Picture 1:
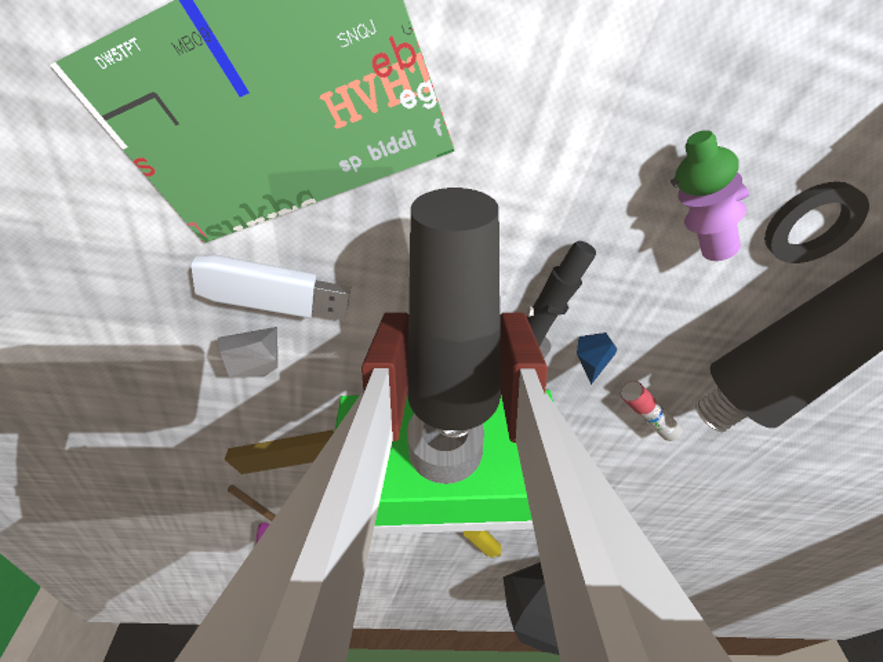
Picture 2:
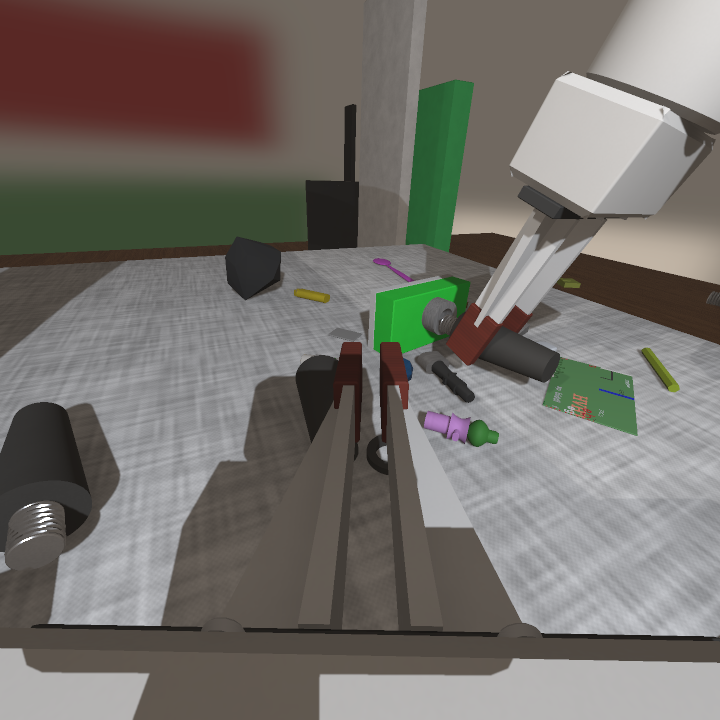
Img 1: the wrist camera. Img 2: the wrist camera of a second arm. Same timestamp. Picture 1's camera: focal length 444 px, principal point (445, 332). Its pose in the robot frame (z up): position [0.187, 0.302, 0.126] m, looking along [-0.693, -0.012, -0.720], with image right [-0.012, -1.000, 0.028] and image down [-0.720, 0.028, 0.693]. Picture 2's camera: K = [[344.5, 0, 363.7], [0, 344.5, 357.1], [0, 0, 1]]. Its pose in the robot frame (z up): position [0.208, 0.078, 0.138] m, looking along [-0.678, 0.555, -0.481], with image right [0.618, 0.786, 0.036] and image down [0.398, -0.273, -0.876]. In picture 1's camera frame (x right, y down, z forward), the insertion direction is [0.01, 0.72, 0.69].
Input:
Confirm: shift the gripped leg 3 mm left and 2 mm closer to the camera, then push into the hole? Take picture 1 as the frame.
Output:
Yes. It's already straight, so go ahead.

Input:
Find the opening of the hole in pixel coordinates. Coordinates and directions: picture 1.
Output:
(445, 431)

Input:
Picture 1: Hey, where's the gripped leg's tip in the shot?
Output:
(453, 421)

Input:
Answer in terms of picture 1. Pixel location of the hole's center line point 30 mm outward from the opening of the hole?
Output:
(444, 380)

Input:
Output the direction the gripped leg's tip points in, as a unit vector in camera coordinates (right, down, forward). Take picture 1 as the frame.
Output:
[0.01, 0.72, 0.69]

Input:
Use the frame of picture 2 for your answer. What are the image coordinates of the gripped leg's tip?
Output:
(445, 323)

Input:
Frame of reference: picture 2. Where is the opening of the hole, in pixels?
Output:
(445, 318)

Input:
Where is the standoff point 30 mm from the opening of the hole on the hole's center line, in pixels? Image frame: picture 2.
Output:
(475, 331)

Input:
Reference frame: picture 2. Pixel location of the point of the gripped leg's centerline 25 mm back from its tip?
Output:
(470, 333)

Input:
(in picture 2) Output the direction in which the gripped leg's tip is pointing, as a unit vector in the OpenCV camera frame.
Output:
[-0.62, -0.40, 0.68]

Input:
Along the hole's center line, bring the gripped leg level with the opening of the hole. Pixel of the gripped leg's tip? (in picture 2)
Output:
(442, 322)

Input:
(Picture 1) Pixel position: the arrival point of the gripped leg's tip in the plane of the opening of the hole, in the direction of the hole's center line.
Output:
(453, 425)

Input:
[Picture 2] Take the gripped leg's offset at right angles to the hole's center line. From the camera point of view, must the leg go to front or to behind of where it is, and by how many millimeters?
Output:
To behind, 2 mm
